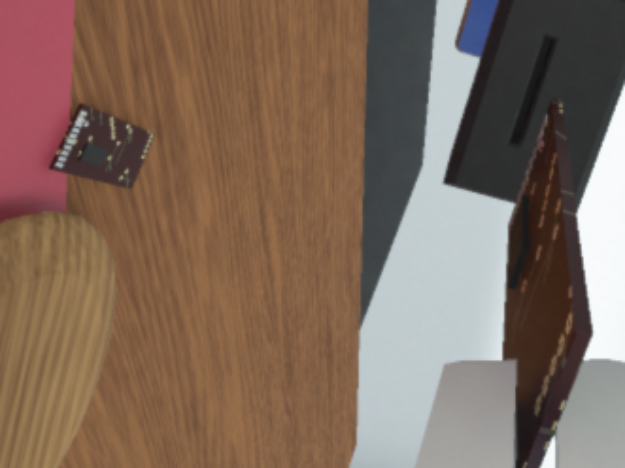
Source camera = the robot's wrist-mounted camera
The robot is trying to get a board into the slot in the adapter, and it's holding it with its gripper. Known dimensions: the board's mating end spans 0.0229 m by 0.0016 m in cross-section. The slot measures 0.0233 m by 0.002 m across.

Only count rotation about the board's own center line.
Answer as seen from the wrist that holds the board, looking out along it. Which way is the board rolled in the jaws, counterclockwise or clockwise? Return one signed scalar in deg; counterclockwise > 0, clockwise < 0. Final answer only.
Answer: -18
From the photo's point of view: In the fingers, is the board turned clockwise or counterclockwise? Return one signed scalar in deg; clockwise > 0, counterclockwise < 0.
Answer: 18
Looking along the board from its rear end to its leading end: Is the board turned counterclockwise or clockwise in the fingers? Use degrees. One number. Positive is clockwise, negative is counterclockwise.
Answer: 18
